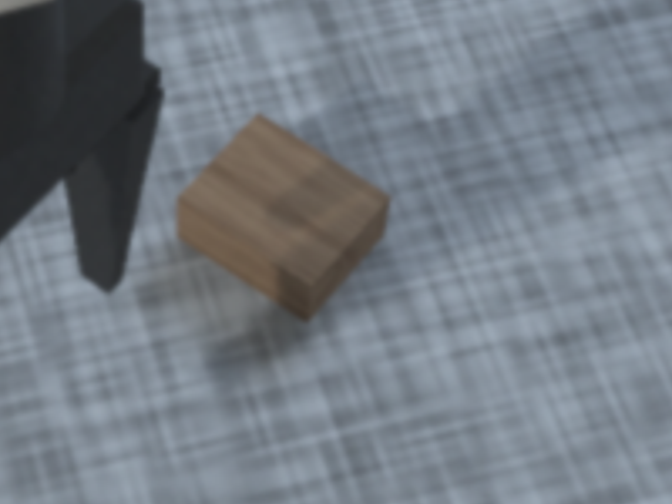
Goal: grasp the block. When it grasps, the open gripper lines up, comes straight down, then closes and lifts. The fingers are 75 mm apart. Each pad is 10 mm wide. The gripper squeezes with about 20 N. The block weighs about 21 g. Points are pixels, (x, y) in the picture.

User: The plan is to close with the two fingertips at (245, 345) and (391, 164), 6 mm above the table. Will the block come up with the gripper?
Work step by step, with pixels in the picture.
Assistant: Way in: clear.
The fingers overlap it by 14 mm from their tips.
Width at the pads: 37 mm
Once gripped, the pads press on it head-on.
Weight: about 21 g
Center of mass: (282, 216), 14 mm horizontally from the middle of where it's gripped
The pads can hold that.
Answer: Yes.
